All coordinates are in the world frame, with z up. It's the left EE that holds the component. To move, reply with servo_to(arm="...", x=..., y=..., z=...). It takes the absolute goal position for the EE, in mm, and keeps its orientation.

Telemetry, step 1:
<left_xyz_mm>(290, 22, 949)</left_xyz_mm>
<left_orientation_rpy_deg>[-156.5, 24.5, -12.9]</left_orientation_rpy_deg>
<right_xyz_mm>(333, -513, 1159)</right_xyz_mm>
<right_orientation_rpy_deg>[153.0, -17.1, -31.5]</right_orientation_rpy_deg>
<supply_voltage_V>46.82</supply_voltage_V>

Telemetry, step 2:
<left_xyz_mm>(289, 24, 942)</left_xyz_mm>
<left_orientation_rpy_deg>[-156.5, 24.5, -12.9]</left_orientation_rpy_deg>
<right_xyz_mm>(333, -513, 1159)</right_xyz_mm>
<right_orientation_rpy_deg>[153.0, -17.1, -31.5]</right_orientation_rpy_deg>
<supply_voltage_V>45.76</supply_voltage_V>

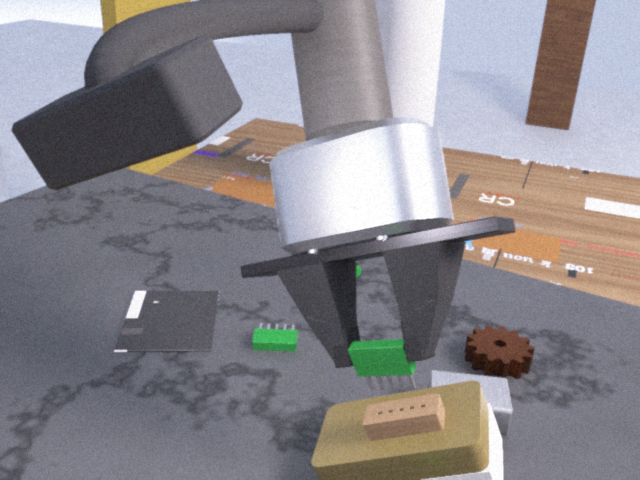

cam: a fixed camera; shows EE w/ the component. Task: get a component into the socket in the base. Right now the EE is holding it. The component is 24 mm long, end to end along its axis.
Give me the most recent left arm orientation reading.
[-156.5, 24.5, -12.9]
